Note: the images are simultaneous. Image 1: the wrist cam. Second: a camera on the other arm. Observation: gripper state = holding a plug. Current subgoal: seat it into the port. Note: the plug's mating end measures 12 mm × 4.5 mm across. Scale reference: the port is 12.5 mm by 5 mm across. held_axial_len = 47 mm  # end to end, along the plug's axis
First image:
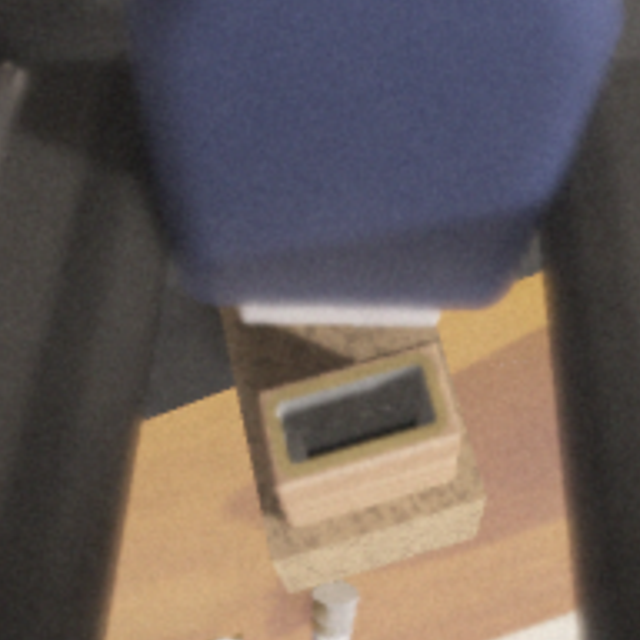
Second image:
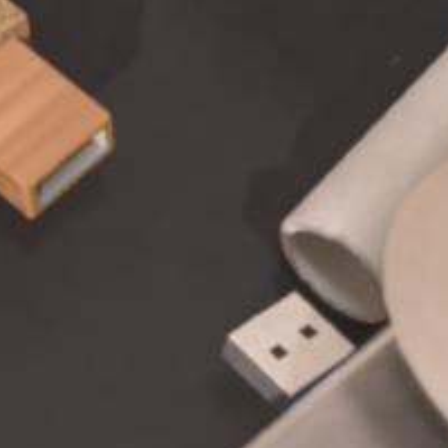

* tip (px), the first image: (340, 288)
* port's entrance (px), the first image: (357, 413)
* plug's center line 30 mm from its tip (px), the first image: (363, 71)
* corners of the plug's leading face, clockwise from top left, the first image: (246, 251), (435, 256), (436, 327), (241, 323)
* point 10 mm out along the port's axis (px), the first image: (353, 383)
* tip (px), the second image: (257, 322)
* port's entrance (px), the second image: (71, 167)
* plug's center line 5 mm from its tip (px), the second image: (285, 348)
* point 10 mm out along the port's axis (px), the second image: (125, 212)
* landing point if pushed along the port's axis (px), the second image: (72, 167)
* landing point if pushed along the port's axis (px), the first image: (355, 411)
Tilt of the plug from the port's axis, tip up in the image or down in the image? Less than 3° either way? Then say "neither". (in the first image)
neither
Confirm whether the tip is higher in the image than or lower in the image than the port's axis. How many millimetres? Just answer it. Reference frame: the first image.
0 mm
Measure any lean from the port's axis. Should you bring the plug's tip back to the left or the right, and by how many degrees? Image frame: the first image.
The right, 4°
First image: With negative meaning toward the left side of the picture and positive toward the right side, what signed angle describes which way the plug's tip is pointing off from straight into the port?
-4°
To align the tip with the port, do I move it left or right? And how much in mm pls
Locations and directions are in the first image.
0 mm
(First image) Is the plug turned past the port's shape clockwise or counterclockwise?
clockwise
